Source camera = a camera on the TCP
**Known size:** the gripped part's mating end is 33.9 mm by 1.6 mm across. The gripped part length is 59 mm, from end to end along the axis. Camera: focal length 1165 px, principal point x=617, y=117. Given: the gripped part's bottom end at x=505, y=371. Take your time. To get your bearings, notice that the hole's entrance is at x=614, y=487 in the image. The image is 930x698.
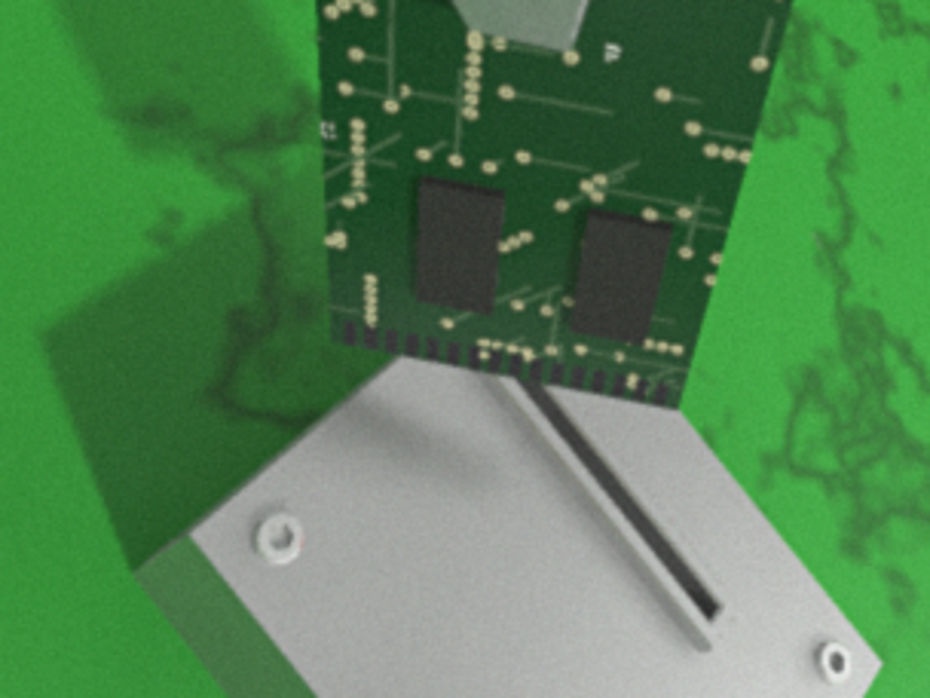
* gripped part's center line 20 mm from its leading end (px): x=521, y=229
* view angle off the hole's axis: 32°
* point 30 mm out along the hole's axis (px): x=785, y=424
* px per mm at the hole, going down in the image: 9.7
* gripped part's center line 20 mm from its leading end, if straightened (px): x=607, y=309
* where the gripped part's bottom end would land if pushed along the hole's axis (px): x=463, y=397
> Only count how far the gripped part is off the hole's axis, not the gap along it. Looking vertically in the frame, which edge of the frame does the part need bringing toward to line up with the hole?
The bottom edge
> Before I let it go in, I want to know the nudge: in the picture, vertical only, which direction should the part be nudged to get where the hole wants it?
Down
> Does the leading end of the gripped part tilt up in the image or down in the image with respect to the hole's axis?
down
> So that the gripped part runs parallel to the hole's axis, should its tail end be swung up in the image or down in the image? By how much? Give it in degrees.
28° down
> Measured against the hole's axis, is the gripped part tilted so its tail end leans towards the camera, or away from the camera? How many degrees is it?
9° towards
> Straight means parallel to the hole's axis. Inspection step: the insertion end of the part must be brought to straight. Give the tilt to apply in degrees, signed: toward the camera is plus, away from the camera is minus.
9°
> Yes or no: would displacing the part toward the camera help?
No
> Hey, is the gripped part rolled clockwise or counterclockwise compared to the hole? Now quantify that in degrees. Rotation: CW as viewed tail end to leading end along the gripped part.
29° counterclockwise
